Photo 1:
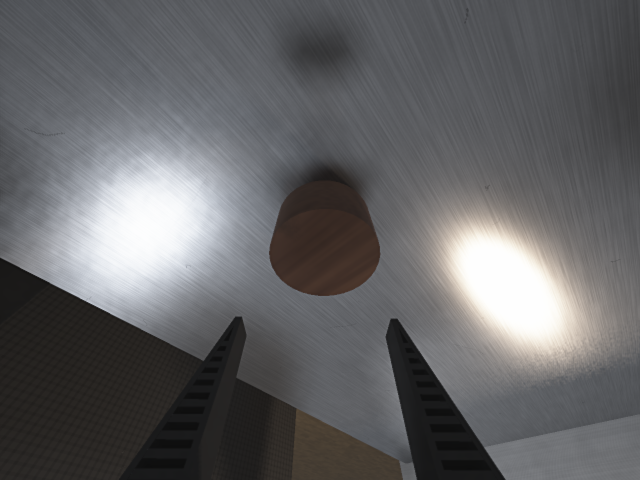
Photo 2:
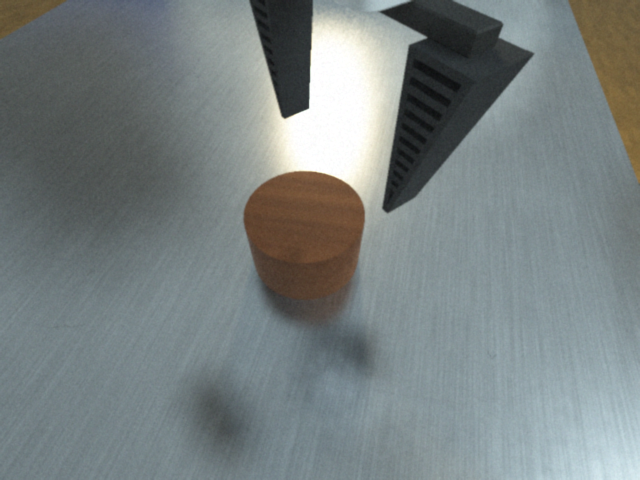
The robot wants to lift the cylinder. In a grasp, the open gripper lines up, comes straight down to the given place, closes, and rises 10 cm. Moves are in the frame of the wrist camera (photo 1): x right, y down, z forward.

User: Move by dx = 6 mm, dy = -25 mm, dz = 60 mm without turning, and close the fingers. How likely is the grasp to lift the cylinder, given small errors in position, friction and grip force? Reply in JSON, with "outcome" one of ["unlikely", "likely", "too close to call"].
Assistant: {"outcome": "unlikely"}
